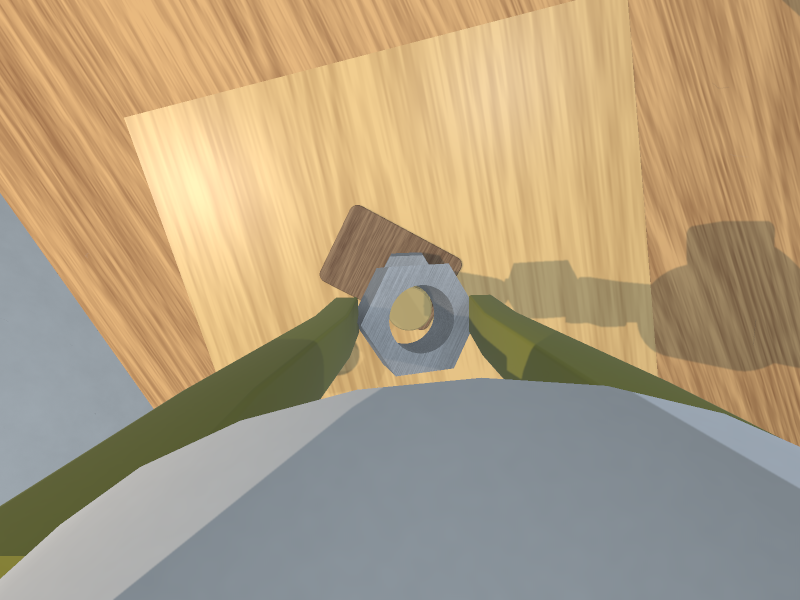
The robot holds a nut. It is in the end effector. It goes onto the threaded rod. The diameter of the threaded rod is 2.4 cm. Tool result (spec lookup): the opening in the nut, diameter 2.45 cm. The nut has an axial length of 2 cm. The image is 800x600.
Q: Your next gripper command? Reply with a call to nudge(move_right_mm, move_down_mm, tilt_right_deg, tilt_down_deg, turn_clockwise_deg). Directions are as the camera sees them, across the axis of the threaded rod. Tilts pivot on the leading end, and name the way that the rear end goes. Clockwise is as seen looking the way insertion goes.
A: nudge(1.9, 7.5, -16, 9, 0)
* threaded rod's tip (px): [409, 309]
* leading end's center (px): [406, 313]
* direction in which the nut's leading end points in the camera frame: [-0.27, -0.06, 0.96]
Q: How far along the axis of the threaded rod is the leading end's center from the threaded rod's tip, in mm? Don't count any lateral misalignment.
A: Hard to tell from nearly end-on: probably 29 to 49 mm. A side view would help.
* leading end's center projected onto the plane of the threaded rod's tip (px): [405, 294]
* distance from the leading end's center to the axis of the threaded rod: 8 mm
